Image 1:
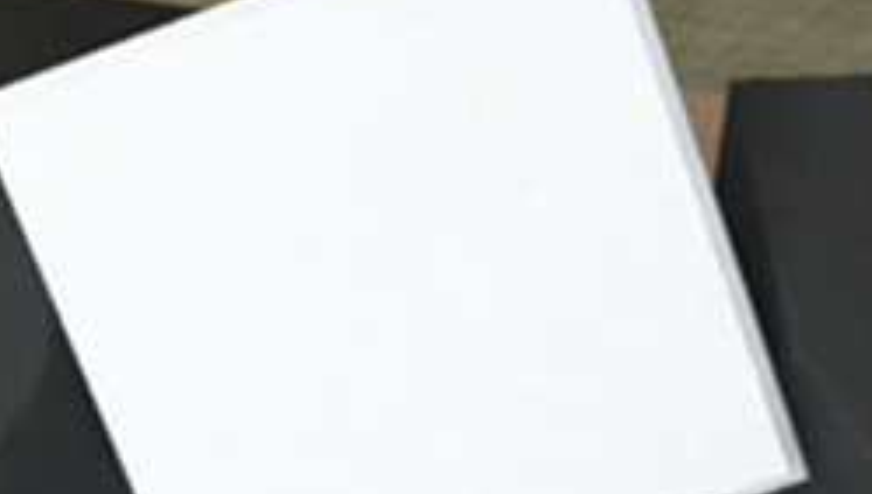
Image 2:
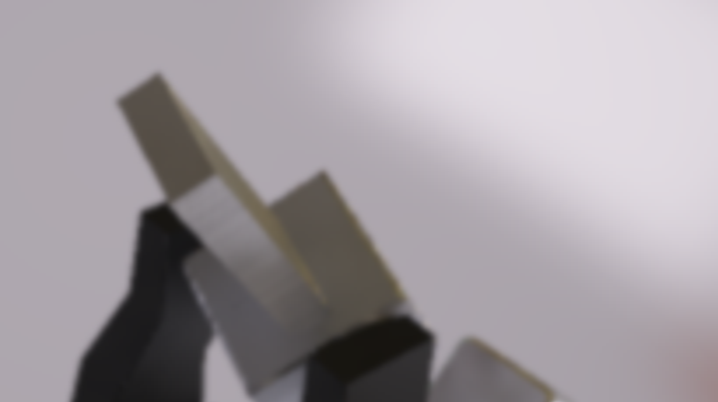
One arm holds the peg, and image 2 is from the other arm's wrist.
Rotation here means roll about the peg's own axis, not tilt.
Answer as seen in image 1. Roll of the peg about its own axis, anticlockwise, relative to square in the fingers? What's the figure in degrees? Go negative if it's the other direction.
18

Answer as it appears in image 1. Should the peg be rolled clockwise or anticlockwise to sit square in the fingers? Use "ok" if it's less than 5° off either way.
Clockwise

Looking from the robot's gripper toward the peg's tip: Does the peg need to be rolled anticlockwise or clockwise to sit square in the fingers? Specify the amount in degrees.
Clockwise, 18°

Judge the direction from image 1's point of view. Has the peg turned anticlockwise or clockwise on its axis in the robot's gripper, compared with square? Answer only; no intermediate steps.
Anticlockwise

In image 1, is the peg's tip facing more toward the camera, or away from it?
Away
